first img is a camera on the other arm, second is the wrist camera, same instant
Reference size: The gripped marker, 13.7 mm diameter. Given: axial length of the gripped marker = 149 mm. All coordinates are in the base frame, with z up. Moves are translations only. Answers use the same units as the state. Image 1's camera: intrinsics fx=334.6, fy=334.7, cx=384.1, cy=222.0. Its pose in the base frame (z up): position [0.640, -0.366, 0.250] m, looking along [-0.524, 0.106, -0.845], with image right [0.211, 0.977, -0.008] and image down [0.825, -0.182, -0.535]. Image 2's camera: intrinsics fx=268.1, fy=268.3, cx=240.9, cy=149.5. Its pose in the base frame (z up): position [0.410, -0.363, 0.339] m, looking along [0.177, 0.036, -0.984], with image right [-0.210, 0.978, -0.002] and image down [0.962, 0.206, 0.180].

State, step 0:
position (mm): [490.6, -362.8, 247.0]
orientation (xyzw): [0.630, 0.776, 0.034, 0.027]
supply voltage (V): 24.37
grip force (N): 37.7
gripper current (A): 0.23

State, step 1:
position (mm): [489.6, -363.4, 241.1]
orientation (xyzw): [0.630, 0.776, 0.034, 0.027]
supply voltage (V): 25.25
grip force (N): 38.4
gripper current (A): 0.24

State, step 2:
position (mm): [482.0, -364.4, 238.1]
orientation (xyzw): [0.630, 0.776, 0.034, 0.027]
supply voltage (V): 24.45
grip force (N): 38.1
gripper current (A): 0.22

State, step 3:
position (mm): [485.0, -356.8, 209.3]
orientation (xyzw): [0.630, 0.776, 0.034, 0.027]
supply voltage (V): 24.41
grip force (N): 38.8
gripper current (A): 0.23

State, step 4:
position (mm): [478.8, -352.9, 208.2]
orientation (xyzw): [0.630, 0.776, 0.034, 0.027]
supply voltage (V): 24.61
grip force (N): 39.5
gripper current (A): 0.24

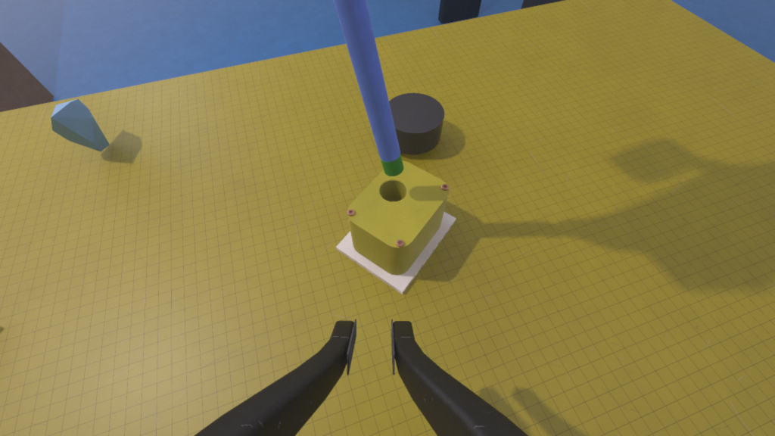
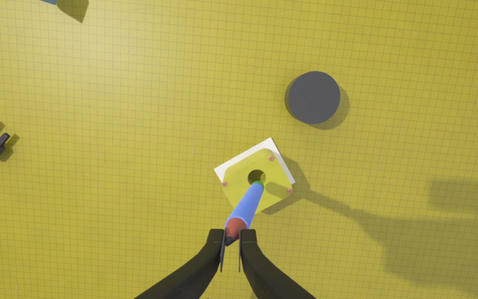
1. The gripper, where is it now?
[478.8, -352.9, 208.2]
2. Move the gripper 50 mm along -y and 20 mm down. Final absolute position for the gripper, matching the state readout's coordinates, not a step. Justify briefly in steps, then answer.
Now at [478.8, -352.9, 208.2]
Move by [0.0, -50.0, -20.0]
x: 478.8 + 0.0 = 478.8
y: -352.9 - 50.0 = -402.9
z: 208.2 - 20.0 = 188.2
Final answer: [478.8, -402.9, 188.2]
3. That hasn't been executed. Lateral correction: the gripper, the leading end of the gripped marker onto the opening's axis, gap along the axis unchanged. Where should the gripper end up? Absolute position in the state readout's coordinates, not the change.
[476.8, -352.7, 208.2]
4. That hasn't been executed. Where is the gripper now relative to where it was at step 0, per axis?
[-11.8, 9.9, -38.8]
